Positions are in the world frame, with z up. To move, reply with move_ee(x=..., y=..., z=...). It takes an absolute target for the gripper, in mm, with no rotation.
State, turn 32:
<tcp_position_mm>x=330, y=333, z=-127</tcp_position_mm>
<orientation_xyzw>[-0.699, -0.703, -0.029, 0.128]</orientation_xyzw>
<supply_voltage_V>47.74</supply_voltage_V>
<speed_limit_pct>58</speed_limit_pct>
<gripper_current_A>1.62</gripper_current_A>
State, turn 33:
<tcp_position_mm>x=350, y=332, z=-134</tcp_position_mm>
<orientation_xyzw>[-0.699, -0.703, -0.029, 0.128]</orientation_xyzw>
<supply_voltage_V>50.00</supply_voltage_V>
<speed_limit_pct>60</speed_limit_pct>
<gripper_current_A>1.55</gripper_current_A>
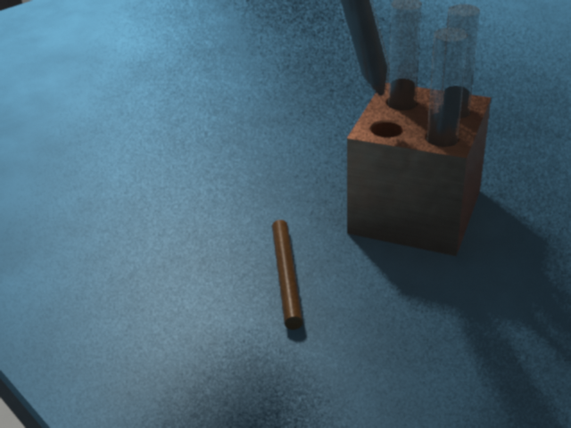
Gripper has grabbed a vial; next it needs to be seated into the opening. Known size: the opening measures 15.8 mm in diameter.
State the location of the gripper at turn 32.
x=330, y=333, z=-127

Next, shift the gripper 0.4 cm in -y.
move_ee(x=350, y=328, z=-134)

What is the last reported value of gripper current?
1.55 A

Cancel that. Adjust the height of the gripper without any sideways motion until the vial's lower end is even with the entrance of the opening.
move_ee(x=350, y=332, z=-152)
